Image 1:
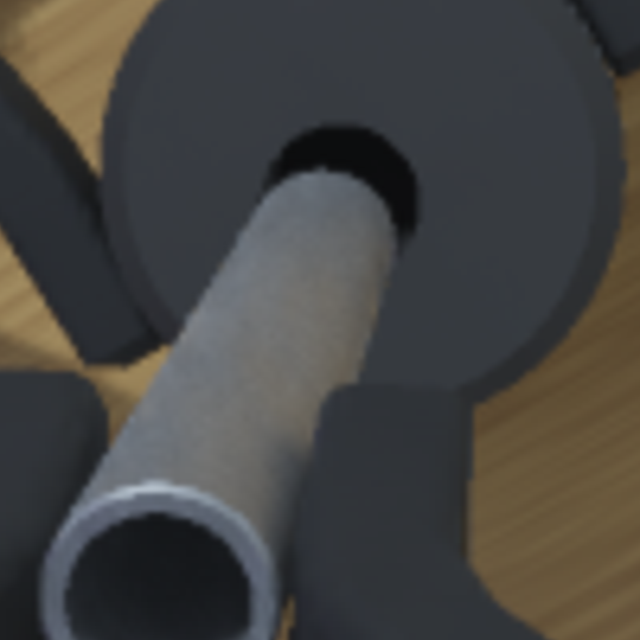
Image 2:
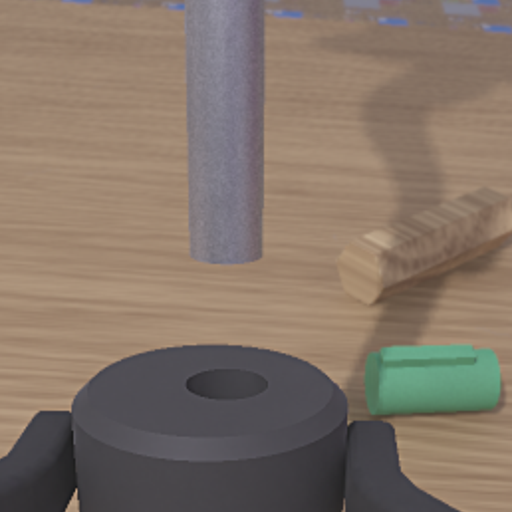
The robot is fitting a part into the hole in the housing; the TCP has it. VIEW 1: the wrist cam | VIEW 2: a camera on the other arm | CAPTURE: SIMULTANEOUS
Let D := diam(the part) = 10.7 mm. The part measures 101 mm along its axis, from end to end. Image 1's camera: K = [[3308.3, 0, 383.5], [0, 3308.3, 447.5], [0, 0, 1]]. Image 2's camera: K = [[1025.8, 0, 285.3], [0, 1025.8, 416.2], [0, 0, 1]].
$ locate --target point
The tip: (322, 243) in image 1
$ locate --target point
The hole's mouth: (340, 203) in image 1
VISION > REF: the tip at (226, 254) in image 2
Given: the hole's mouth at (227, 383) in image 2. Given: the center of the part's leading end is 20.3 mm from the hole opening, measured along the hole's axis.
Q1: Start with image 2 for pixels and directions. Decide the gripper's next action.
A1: It's lined up and straight, so slide it straight in.
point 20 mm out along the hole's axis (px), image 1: (322, 242)
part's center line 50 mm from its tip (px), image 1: (261, 377)
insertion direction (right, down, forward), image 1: [0.05, -0.22, 0.97]
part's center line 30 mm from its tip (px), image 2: (225, 35)
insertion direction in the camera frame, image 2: [-0.02, 0.91, 0.40]
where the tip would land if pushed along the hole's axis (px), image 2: (227, 383)
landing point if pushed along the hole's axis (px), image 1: (340, 203)
